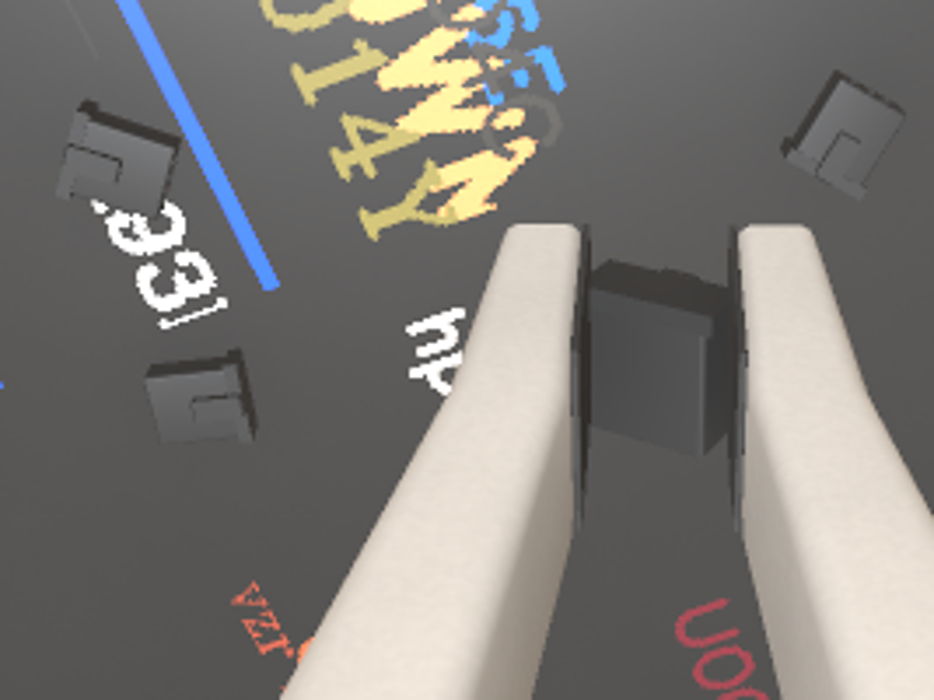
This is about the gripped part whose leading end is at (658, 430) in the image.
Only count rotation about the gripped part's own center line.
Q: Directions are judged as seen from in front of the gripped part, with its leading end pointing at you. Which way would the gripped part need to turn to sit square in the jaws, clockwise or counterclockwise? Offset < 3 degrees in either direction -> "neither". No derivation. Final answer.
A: clockwise
